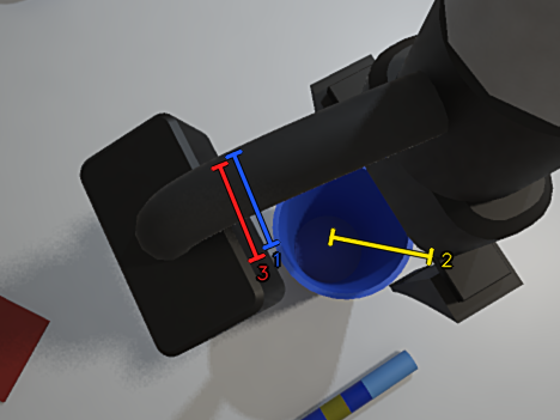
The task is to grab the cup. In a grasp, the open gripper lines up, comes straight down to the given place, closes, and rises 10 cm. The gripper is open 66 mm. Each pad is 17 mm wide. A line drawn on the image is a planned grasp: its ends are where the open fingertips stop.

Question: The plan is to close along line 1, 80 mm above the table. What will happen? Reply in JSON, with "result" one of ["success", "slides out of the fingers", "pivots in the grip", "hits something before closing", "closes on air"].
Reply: {"result": "hits something before closing"}
